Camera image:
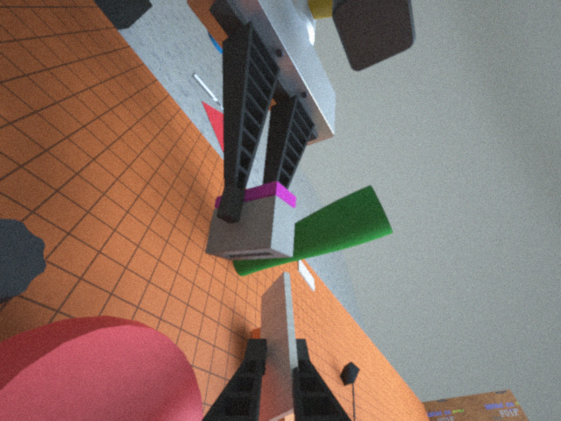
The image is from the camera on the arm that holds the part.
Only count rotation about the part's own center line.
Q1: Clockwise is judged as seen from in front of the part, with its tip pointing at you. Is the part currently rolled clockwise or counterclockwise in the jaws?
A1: Counterclockwise

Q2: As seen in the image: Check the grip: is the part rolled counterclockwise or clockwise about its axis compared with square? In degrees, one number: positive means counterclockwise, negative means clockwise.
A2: -29.2

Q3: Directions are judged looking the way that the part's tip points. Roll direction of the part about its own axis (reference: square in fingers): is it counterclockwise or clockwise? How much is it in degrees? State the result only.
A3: Clockwise, 29.2°

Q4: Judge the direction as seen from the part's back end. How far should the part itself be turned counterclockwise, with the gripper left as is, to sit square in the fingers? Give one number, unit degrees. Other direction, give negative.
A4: 29.2
